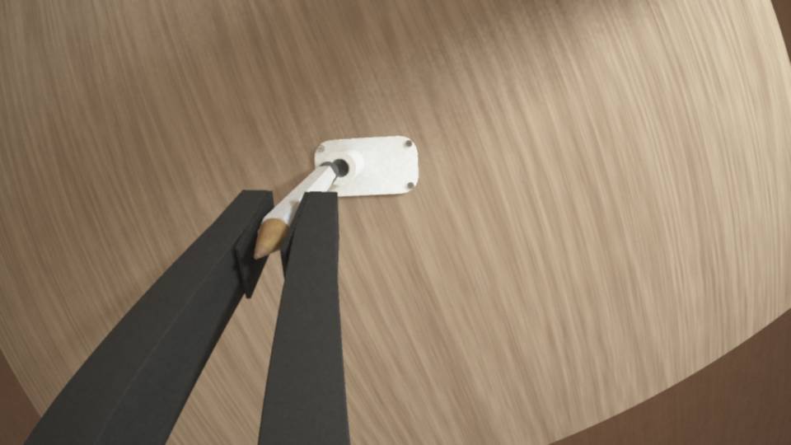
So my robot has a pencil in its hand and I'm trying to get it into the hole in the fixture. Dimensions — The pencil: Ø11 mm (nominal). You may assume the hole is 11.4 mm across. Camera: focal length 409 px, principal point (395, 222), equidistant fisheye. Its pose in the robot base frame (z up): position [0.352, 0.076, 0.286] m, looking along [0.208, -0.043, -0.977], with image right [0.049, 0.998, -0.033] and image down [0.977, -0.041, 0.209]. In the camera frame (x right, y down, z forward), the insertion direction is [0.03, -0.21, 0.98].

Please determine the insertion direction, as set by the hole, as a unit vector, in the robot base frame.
[0.00, 0.00, -1.00]
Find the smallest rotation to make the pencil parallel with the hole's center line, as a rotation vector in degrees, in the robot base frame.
[2, -5, 0]
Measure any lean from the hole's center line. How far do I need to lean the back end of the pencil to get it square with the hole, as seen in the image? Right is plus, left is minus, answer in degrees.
-2.4°
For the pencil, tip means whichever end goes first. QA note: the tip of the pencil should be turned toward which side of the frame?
Right
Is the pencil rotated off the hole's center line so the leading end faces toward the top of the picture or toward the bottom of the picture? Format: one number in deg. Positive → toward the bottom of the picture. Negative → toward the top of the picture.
-4.8
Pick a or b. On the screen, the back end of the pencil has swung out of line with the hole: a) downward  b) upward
a
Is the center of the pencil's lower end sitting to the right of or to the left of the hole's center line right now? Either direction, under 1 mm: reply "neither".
neither
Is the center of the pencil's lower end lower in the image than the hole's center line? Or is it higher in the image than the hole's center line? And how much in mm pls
higher, 1.0 mm
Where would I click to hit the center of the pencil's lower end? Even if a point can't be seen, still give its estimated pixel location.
(328, 171)
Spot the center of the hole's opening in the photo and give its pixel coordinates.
(339, 168)
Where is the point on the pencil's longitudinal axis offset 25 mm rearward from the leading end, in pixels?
(320, 181)
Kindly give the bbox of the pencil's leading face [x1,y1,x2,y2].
[319, 163, 337, 180]
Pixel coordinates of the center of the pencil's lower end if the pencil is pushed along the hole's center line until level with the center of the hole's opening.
(339, 166)
